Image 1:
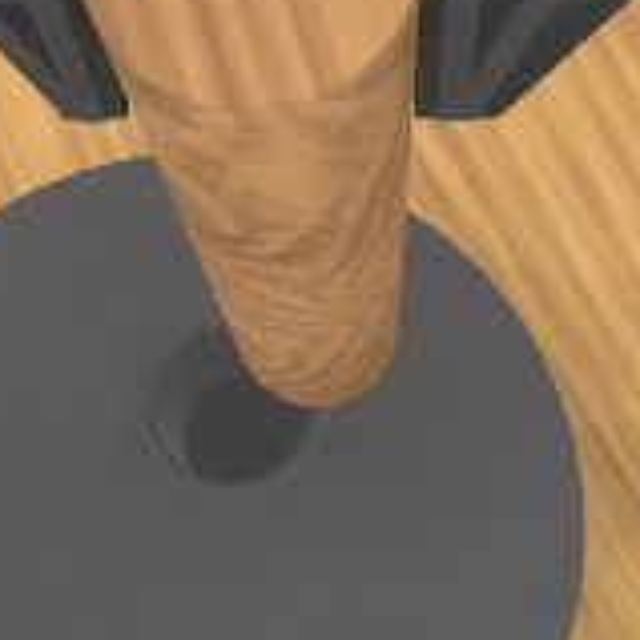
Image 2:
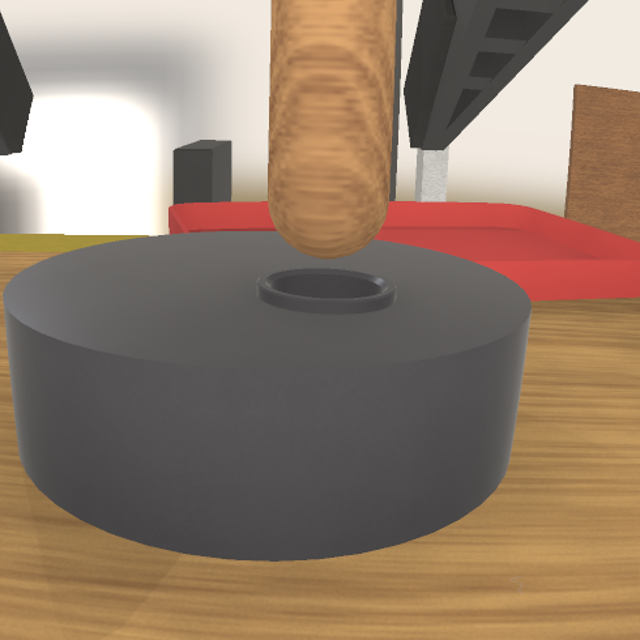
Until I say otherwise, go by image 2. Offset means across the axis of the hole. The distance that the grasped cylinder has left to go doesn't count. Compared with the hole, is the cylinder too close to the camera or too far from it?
Too close
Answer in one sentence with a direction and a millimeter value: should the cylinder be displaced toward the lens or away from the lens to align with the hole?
It should be displaced 17 mm away from the lens.
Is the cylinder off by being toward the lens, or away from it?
Toward the lens, 17 mm.
